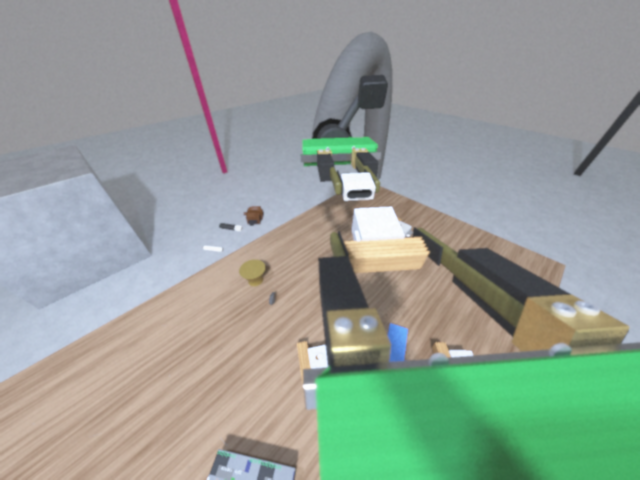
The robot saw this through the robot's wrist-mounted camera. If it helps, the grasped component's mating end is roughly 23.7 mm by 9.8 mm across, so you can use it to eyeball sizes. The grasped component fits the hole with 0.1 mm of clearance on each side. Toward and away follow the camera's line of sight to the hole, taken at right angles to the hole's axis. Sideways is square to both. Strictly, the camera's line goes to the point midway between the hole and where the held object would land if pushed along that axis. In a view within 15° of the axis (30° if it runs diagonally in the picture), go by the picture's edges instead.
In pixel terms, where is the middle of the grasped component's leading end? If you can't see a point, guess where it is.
[368, 212]
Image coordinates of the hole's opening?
[359, 194]
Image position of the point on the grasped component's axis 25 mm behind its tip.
[375, 233]
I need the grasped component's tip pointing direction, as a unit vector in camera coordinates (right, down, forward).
[-0.07, -0.73, 0.68]
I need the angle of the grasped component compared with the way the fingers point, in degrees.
25
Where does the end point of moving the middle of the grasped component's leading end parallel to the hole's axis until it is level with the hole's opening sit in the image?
[362, 193]
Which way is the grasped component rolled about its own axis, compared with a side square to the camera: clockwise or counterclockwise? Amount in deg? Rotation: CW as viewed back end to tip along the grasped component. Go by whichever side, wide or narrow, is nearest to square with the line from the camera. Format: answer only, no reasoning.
22° clockwise
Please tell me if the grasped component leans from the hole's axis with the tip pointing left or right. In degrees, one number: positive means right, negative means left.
0
